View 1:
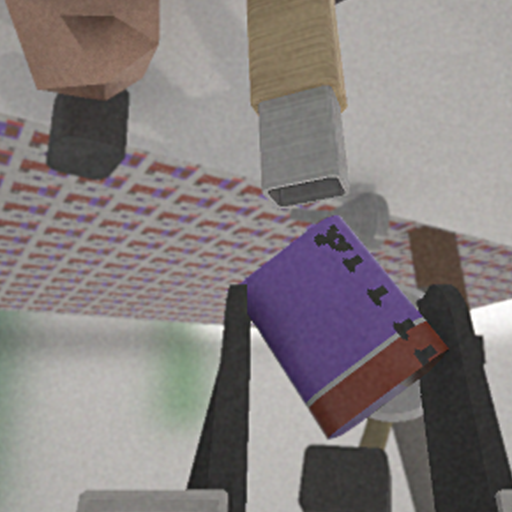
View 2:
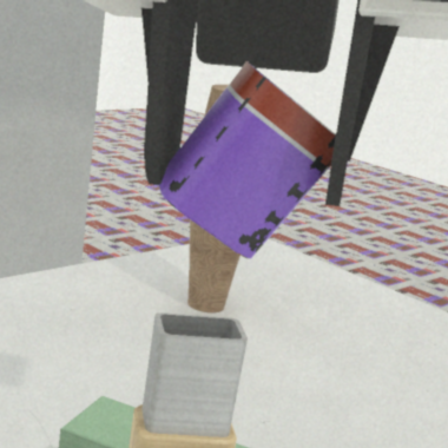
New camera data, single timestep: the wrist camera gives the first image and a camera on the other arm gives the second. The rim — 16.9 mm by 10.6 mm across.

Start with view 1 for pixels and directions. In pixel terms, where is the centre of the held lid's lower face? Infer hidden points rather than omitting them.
(294, 262)

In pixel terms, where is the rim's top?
(306, 192)

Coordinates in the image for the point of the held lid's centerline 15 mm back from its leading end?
(344, 331)

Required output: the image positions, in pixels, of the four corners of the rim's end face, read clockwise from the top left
(259, 190), (340, 173), (352, 195), (277, 209)

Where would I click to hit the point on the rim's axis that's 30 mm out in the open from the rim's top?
(319, 338)

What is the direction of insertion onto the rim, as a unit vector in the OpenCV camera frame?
[-0.06, -0.93, 0.37]

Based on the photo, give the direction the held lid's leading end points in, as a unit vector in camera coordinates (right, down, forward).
[-0.54, -0.73, 0.43]

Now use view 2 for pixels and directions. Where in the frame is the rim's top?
(200, 326)

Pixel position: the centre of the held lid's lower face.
(203, 218)

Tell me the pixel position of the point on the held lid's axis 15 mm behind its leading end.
(254, 156)

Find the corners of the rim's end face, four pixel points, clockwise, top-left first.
(154, 312), (238, 318), (249, 341), (159, 335)

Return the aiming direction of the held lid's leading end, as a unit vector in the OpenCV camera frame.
[-0.59, 0.72, 0.36]

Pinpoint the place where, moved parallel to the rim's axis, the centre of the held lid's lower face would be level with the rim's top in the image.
(189, 305)

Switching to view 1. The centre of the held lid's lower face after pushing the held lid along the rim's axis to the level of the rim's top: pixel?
(288, 171)

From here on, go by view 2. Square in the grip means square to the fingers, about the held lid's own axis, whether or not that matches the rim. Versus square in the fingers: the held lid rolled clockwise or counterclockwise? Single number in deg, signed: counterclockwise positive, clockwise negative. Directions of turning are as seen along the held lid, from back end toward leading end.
21

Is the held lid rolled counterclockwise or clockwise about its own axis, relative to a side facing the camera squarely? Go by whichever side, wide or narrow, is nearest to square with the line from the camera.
counterclockwise

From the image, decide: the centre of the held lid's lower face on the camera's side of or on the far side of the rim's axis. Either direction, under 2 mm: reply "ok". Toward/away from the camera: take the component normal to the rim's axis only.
far side

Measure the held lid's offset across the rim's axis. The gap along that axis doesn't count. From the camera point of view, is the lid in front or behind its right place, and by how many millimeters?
Behind, 10 mm

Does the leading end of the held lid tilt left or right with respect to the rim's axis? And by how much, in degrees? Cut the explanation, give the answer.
30° left

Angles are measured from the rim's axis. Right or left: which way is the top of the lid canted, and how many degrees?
Right, 30 degrees

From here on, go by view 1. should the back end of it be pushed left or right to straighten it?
left

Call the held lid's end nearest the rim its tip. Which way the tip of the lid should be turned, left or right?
It should be turned to the right.
